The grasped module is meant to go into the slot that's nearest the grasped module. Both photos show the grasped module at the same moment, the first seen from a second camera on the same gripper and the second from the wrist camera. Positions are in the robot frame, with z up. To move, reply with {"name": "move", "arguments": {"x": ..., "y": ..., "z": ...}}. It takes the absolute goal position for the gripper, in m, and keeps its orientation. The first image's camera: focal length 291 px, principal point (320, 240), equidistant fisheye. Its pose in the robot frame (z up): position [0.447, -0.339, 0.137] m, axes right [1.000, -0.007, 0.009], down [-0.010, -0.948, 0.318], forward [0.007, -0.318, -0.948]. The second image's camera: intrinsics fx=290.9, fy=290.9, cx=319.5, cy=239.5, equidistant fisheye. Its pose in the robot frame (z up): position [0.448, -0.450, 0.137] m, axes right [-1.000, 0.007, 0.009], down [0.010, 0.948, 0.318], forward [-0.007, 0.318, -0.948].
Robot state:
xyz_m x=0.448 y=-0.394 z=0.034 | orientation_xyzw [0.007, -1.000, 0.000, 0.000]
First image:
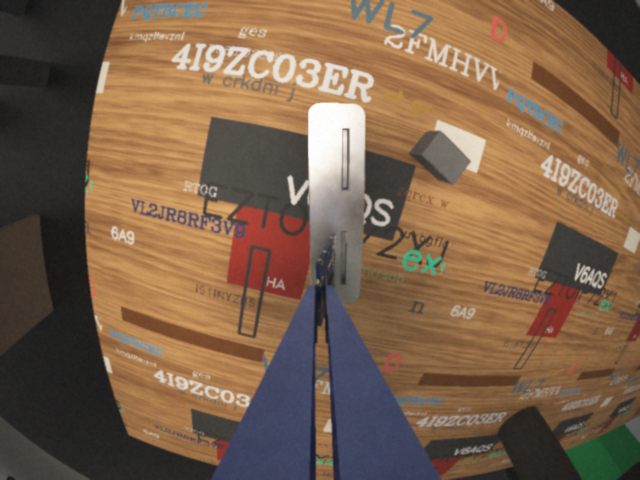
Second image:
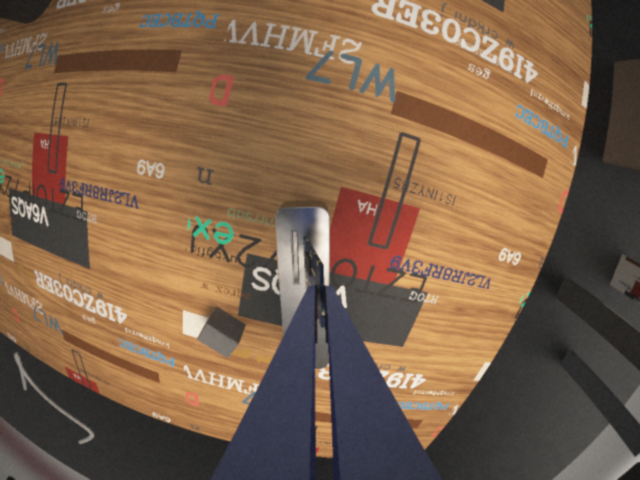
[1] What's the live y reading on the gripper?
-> -0.394
